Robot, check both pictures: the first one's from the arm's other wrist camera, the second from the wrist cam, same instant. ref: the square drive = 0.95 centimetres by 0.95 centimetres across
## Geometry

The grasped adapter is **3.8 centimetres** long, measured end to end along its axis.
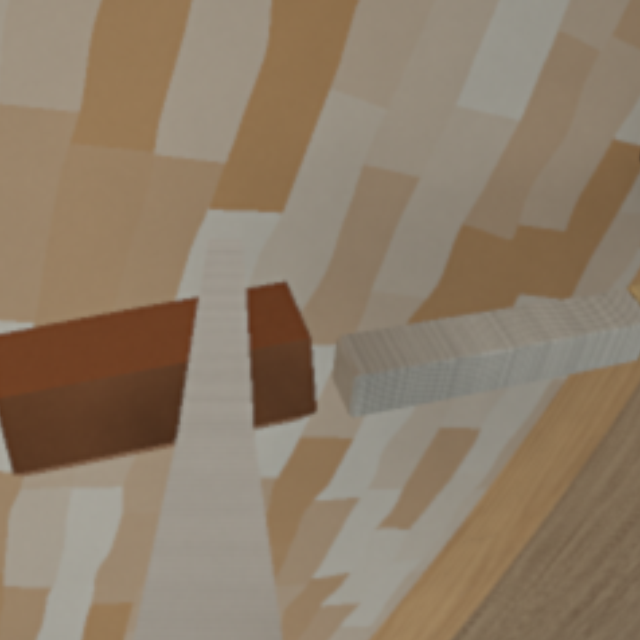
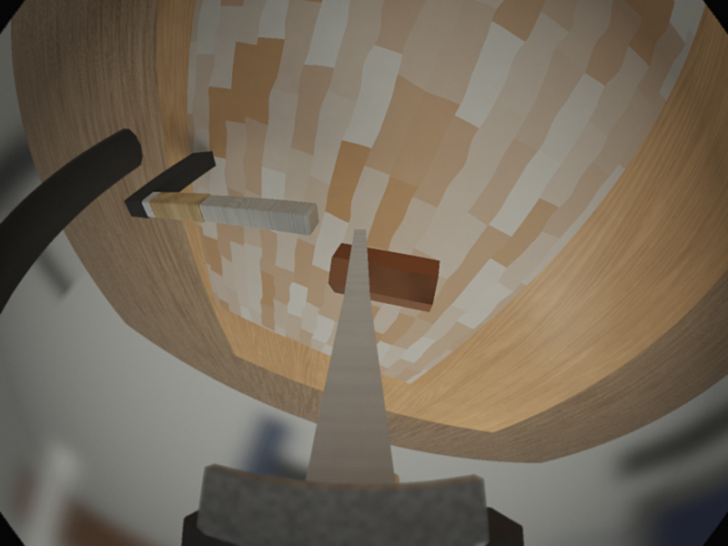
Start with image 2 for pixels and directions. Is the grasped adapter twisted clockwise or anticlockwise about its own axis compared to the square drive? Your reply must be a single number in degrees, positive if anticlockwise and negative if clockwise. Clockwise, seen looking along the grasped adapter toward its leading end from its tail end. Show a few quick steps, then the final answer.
Across its leading end, its midline runs from [330, 288] to [343, 248]
Matched to the square drive, that would run from [329, 283] to [344, 254]
So it's rolled about 23° anticlockwise
=> +23
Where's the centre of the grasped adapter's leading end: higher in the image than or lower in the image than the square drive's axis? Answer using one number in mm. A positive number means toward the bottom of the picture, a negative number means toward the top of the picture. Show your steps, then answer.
Leading end at [337, 267], square drive at [314, 219]
Gap along the axis ≈ 11.1 mm
Pushed straight on, it lands at [310, 262]
Its miss has a component of 43.6 px toward the bottom of the picture
Scale that way ≈ 2.58 px/mm
Offset = 43.6 / 2.58 = 16.9 mm
=> +16.9
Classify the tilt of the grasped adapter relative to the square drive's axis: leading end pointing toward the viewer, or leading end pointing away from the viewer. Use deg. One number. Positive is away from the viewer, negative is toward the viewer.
+2
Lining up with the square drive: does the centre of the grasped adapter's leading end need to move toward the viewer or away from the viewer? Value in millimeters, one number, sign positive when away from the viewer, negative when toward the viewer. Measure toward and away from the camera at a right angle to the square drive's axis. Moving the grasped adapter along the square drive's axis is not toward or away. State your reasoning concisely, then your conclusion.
Image 2: leading end at [337, 267], square drive at [314, 219]
Image 1: leading end at [294, 352], square drive at [342, 377]
Let g be the gap along the axis, d the offset away from image 2's camera, and s the offset downward in image 2
s ≈ 16.9 mm
In image 2 it looks 11.2 mm out along the axis: 0.93 g + 0.38 d - 0.03 s = 11.2
In image 1 it looks -4.2 mm across the axis (down is positive): -1.0 d - 0.03 s = -4.2
Solving: g = 11.1 mm, d = 3.7 mm
=> -3.7
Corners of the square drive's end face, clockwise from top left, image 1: [336, 339], [354, 376], [348, 414], [331, 377]
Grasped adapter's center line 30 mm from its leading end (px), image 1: [64, 397]
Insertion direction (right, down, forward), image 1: [0.97, -0.16, 0.17]
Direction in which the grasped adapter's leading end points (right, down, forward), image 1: [0.97, -0.19, 0.18]
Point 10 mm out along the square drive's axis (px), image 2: [338, 222]
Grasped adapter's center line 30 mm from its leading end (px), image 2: [414, 282]
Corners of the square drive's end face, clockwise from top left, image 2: [317, 204], [319, 222], [311, 234], [308, 216]
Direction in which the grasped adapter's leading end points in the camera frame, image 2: [-0.96, -0.19, 0.20]
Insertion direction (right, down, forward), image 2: [-0.97, -0.18, 0.17]
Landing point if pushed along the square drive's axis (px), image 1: [373, 339]
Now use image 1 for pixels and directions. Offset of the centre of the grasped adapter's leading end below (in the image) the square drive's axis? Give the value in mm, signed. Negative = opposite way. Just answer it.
-4.5
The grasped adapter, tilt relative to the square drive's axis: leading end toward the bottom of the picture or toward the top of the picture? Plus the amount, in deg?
Up, 1°
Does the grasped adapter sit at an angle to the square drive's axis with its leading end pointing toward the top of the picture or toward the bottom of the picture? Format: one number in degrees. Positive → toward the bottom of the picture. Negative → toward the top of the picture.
-1
